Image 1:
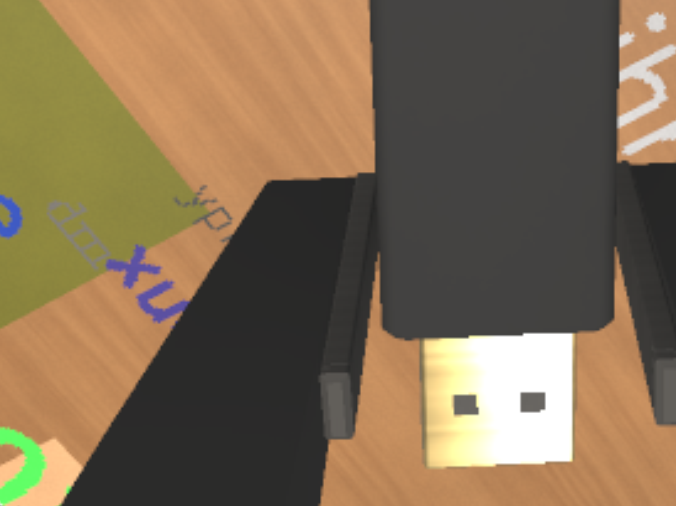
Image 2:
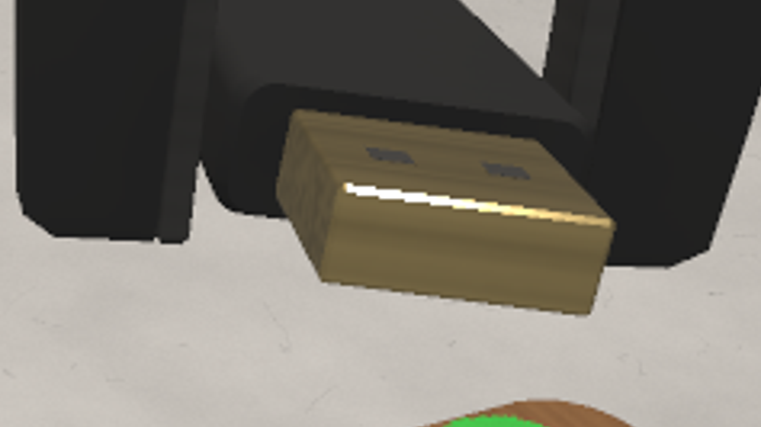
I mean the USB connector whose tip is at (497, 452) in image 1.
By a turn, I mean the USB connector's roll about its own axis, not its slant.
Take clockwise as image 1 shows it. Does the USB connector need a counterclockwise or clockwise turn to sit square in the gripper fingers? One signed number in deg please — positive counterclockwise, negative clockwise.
-4.0
